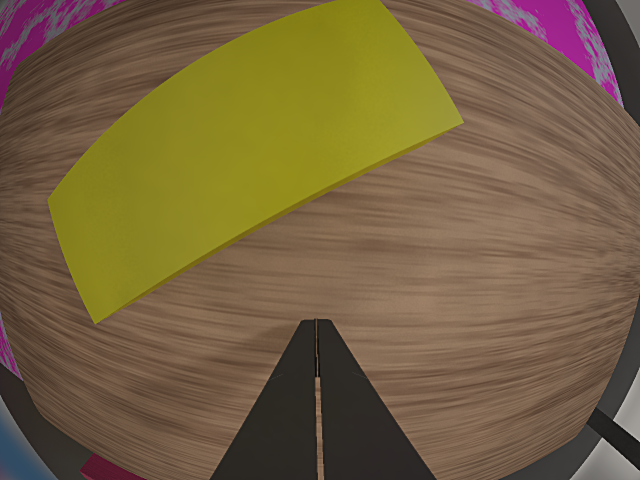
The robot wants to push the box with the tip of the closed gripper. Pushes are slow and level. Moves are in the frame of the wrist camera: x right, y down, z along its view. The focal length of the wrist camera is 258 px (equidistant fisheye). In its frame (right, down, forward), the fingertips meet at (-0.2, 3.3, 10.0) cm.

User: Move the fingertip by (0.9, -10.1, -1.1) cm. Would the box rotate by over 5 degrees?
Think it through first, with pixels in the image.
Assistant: The push goes from (316, 323) to (339, 71).
In the image, it goes mostly up.
The center of mass is at (218, 158). Projected to the push's height, it's at (230, 164).
The push's line passes right of the center of mass.
Pushing up, right of the center of mass, turns it counterclockwise.
Answer: Yes

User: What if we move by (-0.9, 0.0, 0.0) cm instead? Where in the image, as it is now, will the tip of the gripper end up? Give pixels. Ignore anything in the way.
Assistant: (294, 322)
